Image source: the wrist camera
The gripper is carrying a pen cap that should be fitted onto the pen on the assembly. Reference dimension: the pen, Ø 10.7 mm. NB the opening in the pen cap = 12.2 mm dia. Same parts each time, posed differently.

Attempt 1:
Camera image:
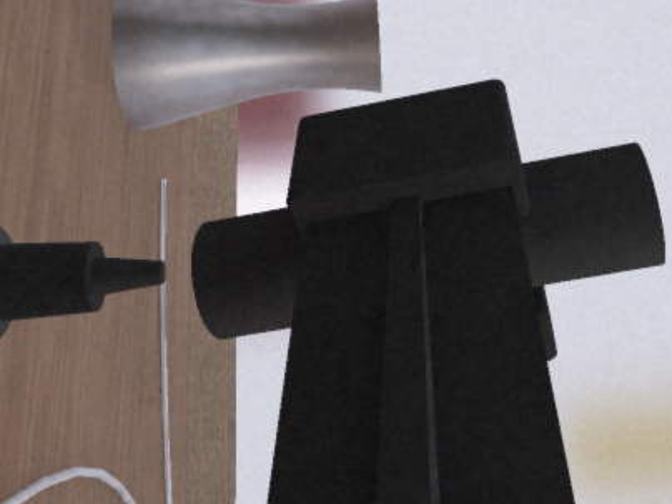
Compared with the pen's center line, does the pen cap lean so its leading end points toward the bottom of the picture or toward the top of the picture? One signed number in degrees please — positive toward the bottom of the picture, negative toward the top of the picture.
6

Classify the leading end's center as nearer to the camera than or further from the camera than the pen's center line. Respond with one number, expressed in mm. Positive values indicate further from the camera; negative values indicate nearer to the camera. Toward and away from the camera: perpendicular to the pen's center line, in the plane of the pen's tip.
-5

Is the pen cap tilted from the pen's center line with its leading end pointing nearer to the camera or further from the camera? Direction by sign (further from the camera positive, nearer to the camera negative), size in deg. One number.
10

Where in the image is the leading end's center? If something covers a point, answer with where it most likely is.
[213, 280]

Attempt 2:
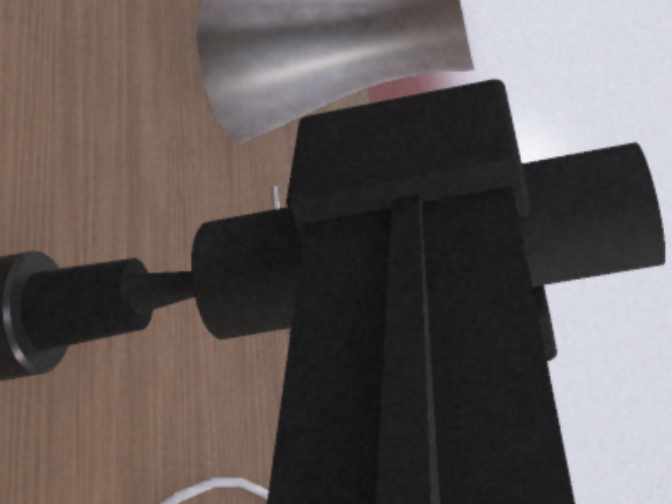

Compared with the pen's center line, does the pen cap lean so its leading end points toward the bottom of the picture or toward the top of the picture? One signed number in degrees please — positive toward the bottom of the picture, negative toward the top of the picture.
0

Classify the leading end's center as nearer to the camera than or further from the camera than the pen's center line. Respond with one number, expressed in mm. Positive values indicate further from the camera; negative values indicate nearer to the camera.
0

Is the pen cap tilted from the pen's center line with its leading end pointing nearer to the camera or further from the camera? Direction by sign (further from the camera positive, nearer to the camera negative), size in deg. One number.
0

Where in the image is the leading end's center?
[213, 280]

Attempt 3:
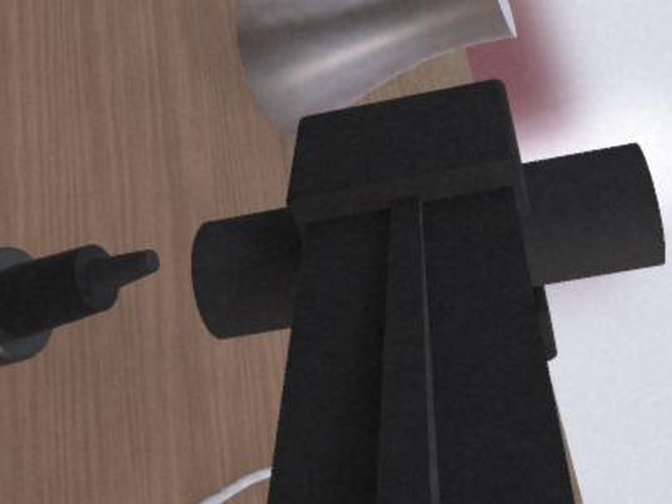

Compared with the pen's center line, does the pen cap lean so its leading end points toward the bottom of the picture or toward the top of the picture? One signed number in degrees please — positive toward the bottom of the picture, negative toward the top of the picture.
-6

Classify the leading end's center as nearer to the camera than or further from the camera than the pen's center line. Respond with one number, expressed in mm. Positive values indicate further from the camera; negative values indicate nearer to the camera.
-2

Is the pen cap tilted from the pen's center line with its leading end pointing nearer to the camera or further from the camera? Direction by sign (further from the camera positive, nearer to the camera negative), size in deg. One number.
-8

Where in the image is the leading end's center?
[213, 280]

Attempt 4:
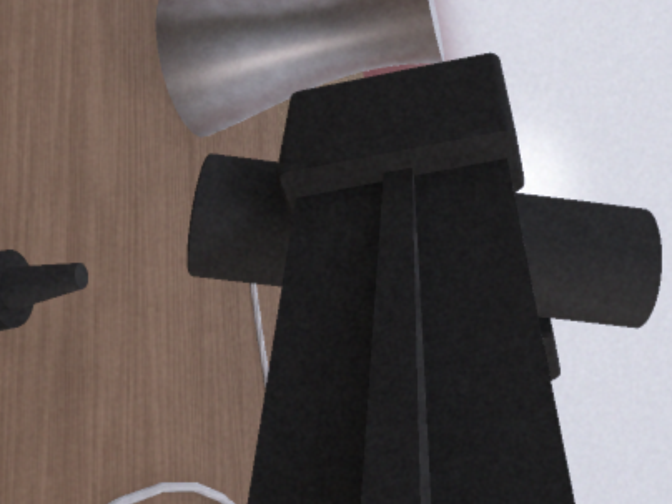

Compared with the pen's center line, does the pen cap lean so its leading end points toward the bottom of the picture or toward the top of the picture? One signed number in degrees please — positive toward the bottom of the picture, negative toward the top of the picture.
-17

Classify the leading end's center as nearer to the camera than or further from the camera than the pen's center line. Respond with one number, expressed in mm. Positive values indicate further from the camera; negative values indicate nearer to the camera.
5

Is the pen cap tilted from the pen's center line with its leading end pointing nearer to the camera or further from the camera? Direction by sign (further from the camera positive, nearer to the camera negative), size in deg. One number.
-13

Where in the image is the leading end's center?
[199, 214]

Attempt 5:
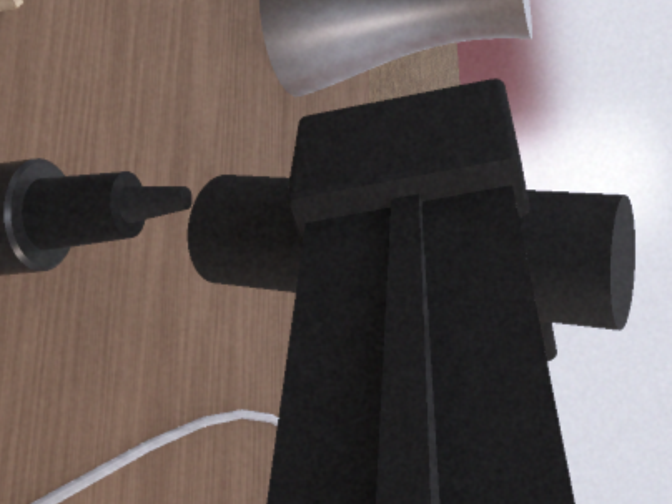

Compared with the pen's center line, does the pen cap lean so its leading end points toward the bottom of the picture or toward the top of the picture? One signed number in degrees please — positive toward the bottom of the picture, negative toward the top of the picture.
-8

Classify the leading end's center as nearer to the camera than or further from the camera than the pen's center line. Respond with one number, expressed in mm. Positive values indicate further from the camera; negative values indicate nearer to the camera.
4

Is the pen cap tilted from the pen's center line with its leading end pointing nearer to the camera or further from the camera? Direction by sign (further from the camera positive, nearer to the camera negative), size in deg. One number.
12

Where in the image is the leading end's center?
[220, 228]

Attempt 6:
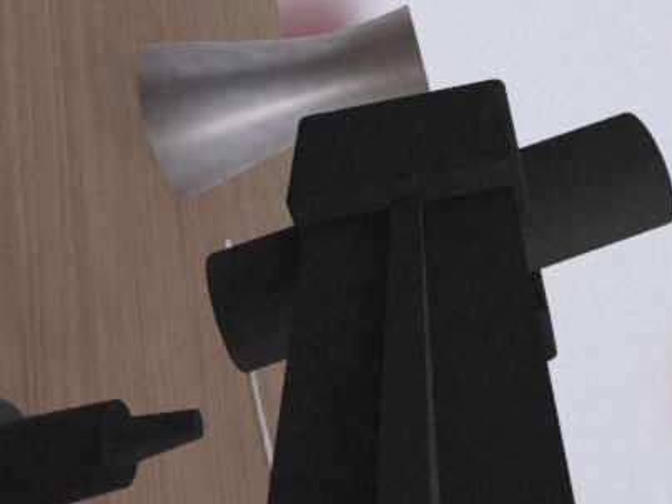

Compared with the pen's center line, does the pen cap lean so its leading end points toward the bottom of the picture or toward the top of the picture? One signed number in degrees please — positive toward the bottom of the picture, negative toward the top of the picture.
5

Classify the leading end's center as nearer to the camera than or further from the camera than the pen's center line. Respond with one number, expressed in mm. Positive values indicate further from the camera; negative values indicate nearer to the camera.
10

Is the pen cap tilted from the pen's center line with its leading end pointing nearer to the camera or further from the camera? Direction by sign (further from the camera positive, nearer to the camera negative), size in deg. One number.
-5

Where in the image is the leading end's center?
[226, 313]

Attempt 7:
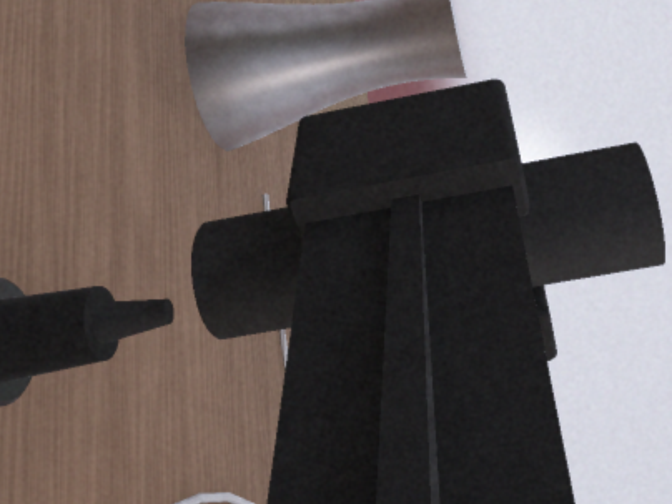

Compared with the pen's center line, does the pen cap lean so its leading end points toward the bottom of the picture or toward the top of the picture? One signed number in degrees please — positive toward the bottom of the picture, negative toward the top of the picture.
0

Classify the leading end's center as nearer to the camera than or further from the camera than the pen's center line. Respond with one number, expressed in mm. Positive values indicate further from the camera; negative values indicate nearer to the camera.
4

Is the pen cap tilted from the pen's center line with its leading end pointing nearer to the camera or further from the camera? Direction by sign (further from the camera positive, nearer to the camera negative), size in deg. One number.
0

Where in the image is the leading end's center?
[213, 280]

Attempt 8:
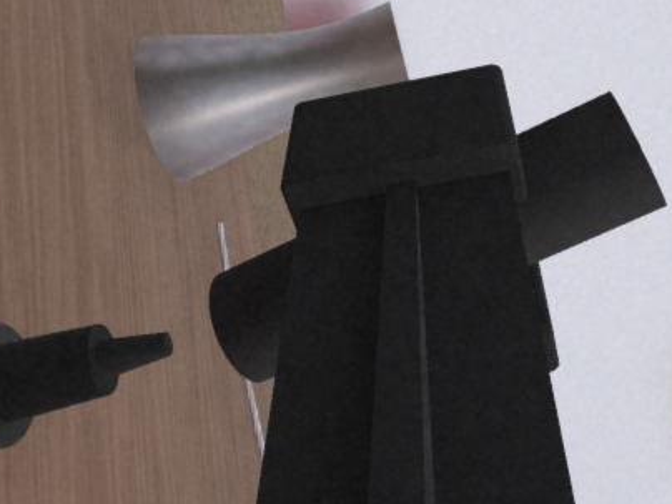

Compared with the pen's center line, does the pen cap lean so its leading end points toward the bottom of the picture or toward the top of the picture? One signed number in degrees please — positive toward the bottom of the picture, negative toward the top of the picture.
10

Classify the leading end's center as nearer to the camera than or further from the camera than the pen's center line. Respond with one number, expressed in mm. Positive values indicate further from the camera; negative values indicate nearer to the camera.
0

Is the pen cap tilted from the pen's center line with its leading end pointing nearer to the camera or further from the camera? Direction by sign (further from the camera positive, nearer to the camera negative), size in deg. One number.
11

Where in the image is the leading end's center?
[240, 327]
